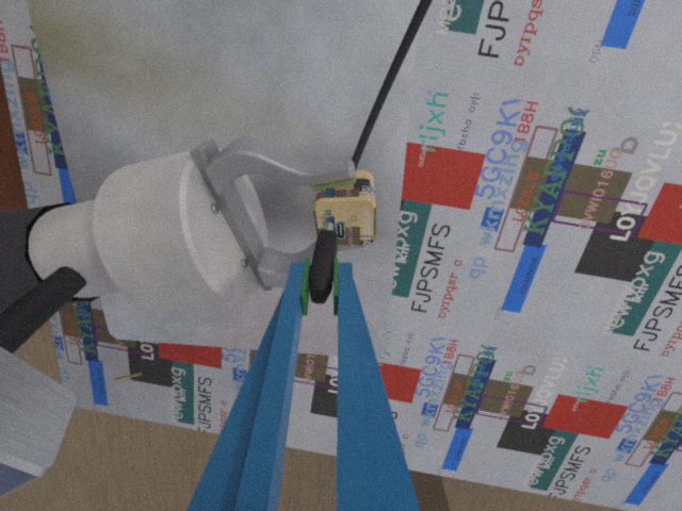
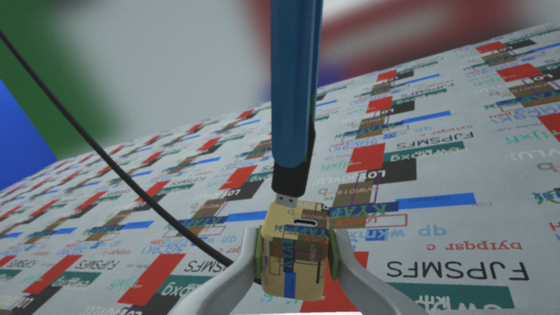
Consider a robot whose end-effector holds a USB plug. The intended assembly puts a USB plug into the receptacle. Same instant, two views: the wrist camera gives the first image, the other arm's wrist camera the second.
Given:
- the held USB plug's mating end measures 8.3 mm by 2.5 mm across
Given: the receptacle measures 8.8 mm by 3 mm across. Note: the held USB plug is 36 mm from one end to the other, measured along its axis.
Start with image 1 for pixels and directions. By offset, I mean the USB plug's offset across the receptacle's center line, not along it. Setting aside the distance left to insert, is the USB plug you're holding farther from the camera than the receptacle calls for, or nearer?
Nearer
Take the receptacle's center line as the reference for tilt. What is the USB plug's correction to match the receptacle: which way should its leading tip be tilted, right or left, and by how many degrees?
Left, 2.1 degrees
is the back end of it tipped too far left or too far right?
left
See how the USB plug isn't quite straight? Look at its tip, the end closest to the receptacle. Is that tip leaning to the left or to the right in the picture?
Right
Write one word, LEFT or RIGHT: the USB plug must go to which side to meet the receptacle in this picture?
RIGHT
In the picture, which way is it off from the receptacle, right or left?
left
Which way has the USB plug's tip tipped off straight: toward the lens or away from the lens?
Toward the lens, by 6.5°.
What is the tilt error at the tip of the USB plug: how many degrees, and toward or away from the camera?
6.5° toward the camera
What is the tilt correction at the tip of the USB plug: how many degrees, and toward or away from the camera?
6.5° away from the camera
